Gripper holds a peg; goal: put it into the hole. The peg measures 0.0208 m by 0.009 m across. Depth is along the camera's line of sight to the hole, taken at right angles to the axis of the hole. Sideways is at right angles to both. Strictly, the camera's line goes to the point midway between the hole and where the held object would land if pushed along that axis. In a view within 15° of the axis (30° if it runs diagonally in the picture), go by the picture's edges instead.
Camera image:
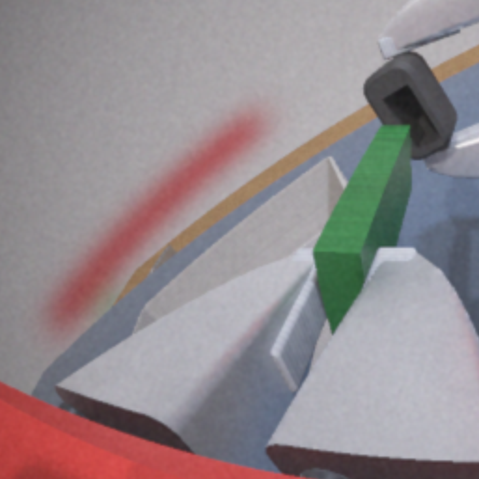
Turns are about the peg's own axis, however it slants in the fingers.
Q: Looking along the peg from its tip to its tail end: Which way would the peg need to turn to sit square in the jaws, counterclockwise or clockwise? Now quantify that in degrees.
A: Clockwise, 5 deg
